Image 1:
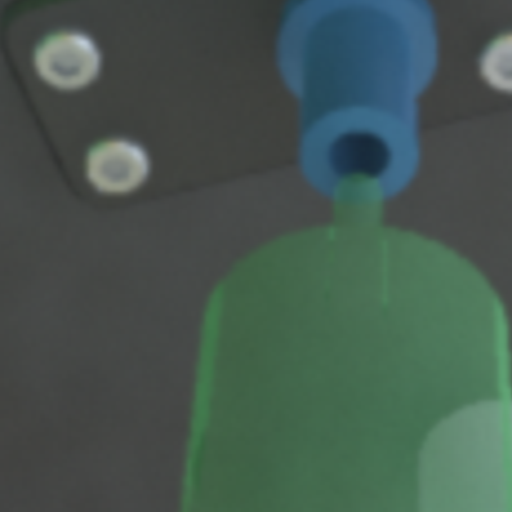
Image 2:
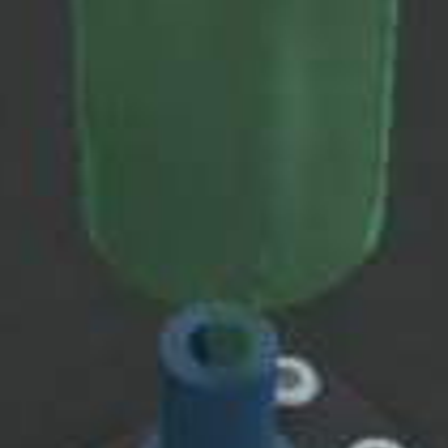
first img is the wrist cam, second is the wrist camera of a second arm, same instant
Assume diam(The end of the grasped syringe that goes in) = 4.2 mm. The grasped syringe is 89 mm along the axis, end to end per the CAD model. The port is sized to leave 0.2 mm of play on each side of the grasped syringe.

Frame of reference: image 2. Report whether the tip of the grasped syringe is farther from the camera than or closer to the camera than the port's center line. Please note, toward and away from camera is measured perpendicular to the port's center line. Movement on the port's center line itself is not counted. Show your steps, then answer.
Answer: Image 2: leading end at x=232, y=359, port at x=219, y=344
Image 1: leading end at x=359, y=192, port at x=359, y=156
Let g be the gap along the axis, d the offset away from image 2's camera, and s the offset to the right in image 2
s ≈ 1.0 mm
In image 2 it looks -1.1 mm out along the axis: 0.69 g + 0.72 d = -1.1
In image 1 it looks 2.6 mm out along the axis: 0.58 g - 0.74 d + 0.33 s = 2.6
Solving: g = 0.9 mm, d = -2.4 mm
Answer: closer

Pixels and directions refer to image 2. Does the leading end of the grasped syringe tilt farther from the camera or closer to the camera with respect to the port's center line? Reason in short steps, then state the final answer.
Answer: If it were straight, the grasped syringe would be seen about 43° from end-on
It's seen about 41° from end-on
Its tail end leans 43 - 41 = 2° closer to the camera, so its leading end points farther from the camera
Answer: farther

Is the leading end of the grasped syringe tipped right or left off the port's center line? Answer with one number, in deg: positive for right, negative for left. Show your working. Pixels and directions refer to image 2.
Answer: Leading end at x=232, y=359
30 mm back along its center line: x=233, y=46
If it were straight, that would be at x=240, y=35
The difference has a component of 6.0 px left
At about 15.74 px/mm, that's 6.0 / 15.74 = 0.4 mm
Its tail end leans asin(0.4 / 30) = 1° that way, so its leading end points right
Answer: +1
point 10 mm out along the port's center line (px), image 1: x=360, y=241
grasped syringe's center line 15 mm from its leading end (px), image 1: x=355, y=331
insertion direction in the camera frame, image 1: [0.00, -0.57, 0.82]
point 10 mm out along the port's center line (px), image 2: x=220, y=244
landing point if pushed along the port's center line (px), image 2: x=232, y=368
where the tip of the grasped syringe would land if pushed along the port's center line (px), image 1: x=358, y=184
